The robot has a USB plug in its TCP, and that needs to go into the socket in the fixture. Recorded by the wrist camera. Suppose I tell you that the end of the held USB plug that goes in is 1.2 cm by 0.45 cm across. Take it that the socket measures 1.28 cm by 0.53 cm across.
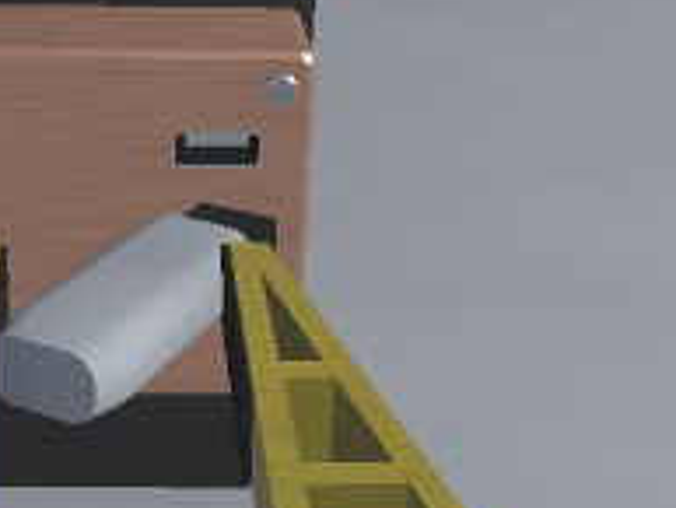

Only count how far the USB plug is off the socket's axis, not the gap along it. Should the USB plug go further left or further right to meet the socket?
left
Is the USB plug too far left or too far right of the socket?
right
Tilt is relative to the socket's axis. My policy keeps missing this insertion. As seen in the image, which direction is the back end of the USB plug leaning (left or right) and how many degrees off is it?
Left, 28 degrees
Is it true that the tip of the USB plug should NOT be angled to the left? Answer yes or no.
no
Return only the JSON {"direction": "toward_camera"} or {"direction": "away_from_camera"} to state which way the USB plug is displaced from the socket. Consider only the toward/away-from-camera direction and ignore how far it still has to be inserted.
{"direction": "away_from_camera"}
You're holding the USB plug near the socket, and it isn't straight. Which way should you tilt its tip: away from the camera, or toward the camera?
toward
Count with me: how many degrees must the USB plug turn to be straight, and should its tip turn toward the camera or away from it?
12 degrees, toward the camera.
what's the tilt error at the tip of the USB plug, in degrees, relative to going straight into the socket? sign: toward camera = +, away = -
-12°
